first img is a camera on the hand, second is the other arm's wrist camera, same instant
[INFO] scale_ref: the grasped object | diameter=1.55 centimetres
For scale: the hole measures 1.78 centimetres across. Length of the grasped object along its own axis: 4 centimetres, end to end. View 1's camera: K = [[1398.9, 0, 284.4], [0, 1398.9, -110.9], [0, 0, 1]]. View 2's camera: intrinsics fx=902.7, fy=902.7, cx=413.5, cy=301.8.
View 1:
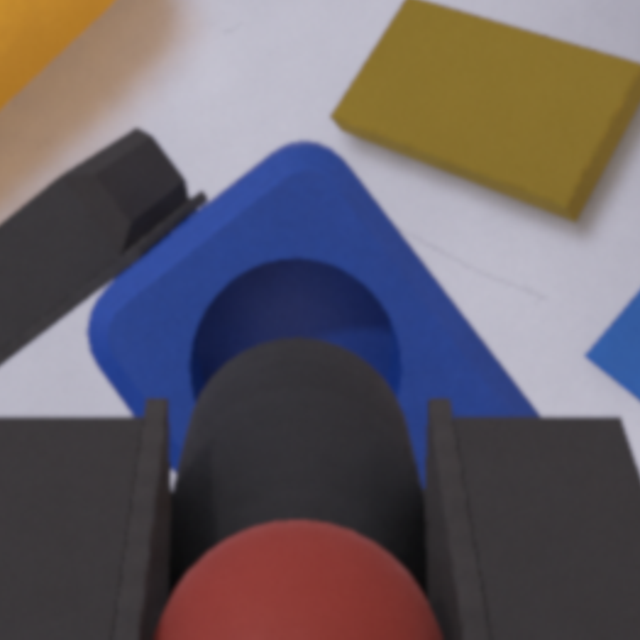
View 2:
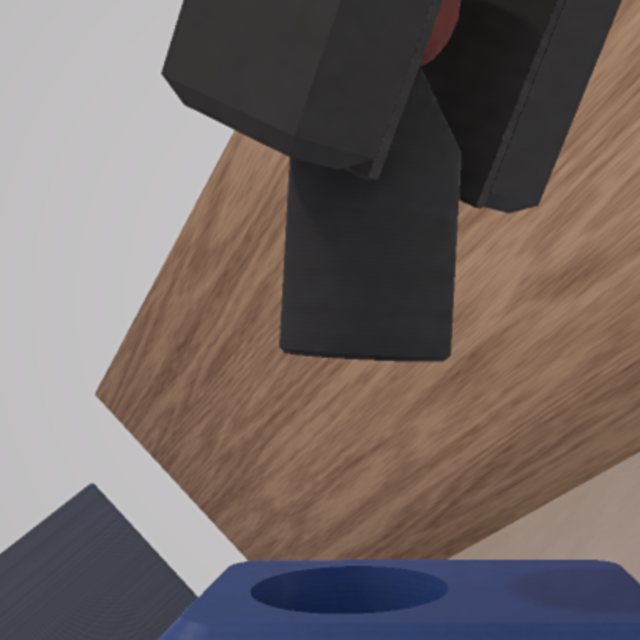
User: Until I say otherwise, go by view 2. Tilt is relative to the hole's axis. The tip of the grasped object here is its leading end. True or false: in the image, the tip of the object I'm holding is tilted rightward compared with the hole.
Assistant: False
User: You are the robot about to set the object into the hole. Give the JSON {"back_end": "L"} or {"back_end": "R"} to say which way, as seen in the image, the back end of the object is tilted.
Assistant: {"back_end": "R"}
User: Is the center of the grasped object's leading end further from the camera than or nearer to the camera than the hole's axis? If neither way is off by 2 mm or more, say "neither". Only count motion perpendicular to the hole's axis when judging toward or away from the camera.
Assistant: neither
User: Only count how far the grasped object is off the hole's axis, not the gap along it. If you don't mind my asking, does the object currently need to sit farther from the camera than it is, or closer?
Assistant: farther
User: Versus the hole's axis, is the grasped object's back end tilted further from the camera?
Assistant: no
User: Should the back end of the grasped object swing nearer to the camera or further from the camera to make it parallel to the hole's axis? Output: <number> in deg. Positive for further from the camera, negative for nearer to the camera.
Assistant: 3.1
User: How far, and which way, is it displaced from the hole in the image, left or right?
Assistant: 1.3 mm right
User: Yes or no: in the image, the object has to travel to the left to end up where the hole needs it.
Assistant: Yes
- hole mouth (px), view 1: (295, 366)
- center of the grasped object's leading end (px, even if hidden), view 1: (297, 450)
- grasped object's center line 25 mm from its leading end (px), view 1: (298, 611)
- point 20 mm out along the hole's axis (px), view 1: (297, 422)
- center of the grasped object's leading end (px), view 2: (365, 356)
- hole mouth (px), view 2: (350, 587)
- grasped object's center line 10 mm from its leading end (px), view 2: (371, 246)
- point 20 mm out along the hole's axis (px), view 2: (350, 364)
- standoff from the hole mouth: 20.7 mm
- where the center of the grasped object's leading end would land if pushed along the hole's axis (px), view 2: (364, 590)
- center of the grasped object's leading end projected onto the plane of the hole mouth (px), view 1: (296, 388)
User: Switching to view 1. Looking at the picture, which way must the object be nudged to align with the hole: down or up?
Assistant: Up
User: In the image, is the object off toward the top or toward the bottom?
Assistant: Bottom
